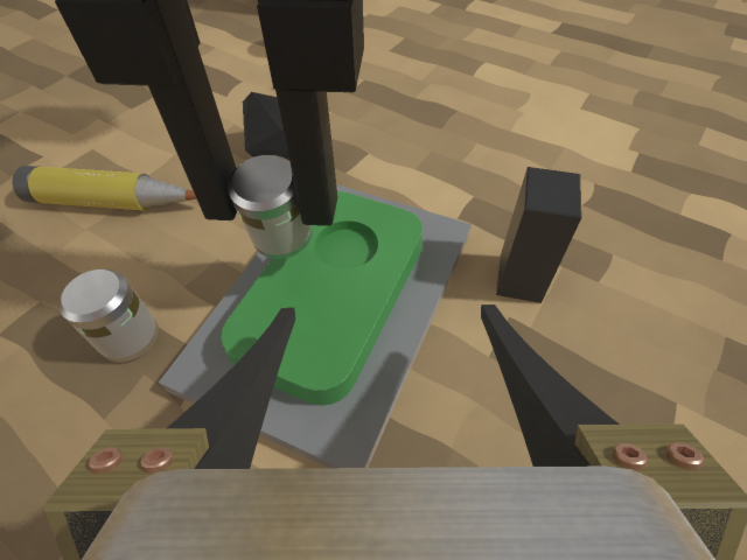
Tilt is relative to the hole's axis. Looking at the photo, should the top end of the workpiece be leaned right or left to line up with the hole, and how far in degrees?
Right, 2.6°

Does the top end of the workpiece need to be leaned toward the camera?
No

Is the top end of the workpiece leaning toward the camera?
Yes

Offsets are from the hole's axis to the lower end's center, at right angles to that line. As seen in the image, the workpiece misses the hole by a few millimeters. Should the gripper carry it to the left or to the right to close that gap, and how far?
To the right, 24.7 mm

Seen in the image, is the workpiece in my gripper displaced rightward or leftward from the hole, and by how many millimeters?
Leftward, 24.7 mm

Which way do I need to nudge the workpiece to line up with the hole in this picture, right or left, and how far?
Right, 24.7 mm

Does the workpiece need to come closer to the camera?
No.
